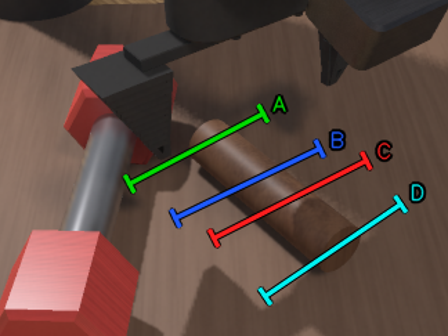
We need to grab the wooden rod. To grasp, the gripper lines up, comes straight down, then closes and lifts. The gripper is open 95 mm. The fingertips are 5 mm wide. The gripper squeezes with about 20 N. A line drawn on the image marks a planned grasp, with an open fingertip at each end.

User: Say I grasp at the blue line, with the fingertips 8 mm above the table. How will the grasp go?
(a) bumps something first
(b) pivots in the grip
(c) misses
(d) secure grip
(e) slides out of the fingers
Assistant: d
